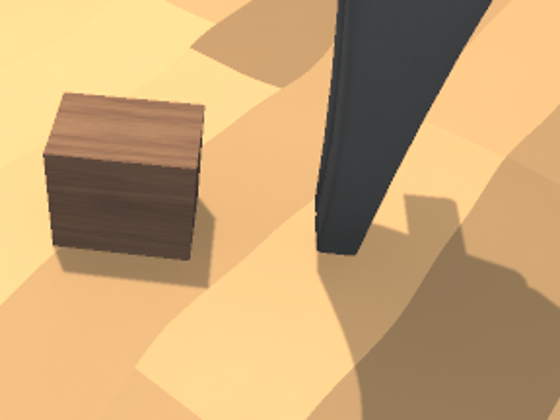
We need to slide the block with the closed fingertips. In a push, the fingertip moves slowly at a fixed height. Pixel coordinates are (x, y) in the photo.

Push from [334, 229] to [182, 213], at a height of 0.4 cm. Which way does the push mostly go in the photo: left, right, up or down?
left

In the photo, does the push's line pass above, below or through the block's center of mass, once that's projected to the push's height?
Through it

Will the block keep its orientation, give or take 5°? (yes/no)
yes
